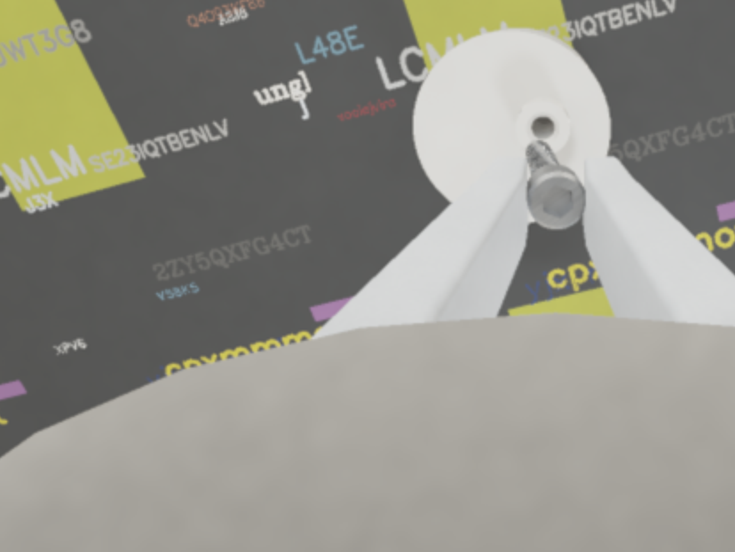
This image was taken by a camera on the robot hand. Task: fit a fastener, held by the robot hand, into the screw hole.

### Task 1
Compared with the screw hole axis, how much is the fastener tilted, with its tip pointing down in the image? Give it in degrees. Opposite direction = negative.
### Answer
2
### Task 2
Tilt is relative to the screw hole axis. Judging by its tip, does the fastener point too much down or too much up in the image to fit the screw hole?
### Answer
down
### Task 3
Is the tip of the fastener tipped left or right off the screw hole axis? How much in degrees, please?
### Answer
6 degrees left
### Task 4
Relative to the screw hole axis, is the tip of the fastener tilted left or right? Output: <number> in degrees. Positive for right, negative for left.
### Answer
-6
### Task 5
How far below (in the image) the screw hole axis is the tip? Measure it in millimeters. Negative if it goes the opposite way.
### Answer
1
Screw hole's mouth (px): [542, 128]
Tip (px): [538, 152]
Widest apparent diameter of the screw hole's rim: 24 px
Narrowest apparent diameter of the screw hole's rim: 24 px
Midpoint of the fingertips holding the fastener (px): [555, 191]
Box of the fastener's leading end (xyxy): [525, 139, 551, 165]
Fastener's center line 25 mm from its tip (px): [544, 168]
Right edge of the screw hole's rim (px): [555, 128]
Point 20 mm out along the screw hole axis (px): [541, 138]
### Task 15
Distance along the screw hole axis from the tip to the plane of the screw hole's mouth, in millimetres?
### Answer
Unclear from nearly end-on: roughly 22 to 47 mm. A side view would help.
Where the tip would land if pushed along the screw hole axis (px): [541, 130]
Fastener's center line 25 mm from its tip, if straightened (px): [536, 171]
